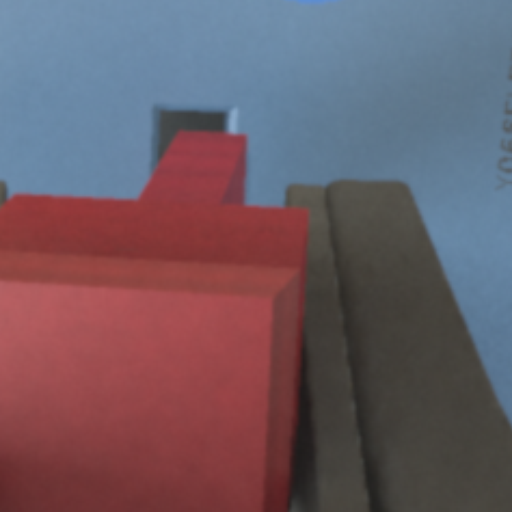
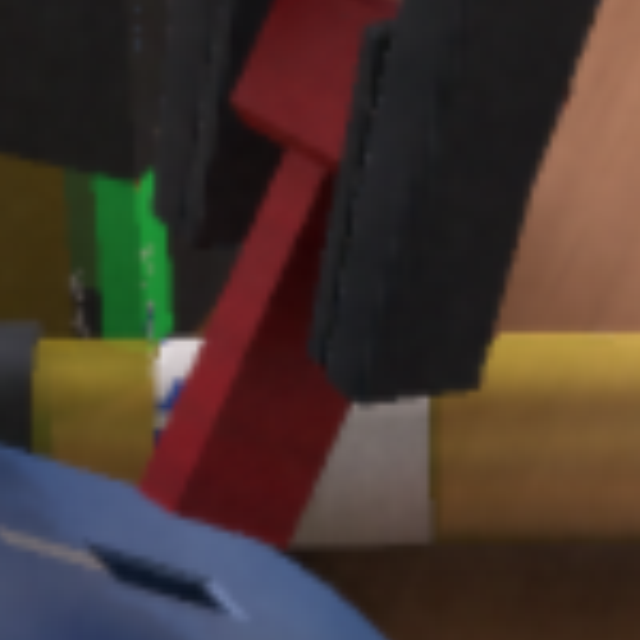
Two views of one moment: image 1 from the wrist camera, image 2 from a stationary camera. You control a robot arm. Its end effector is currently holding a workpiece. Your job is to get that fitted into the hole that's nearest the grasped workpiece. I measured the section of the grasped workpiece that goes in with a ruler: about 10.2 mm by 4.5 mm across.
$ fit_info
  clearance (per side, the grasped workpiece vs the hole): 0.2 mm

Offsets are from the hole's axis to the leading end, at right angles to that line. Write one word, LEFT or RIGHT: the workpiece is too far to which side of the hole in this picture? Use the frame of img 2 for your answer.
RIGHT
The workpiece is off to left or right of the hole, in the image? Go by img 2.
Right
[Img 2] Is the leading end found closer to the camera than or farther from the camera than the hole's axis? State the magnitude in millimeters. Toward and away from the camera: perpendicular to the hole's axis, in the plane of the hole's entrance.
1 mm closer
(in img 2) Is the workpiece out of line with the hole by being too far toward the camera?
Yes
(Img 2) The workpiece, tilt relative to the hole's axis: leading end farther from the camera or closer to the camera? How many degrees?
7° closer
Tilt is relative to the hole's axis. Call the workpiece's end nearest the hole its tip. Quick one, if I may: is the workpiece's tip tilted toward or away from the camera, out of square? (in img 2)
Toward
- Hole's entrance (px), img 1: (191, 185)
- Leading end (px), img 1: (210, 207)
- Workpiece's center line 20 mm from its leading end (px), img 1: (171, 301)
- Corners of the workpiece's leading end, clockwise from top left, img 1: (179, 131), (247, 133), (241, 281), (175, 277)
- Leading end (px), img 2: (211, 520)
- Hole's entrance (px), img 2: (165, 580)
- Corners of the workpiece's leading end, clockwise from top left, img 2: (135, 490), (249, 525), (287, 549), (172, 514)
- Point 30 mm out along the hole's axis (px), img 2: (380, 193)
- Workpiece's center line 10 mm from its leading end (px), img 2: (272, 383)
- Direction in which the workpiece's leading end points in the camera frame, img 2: [-0.38, 0.90, 0.20]
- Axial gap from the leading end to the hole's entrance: 5 mm
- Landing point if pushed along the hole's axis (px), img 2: (173, 588)
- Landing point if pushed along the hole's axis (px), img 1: (207, 186)
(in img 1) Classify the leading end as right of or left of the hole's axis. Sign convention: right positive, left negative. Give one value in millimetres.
1
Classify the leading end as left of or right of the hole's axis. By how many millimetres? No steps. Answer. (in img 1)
1 mm right
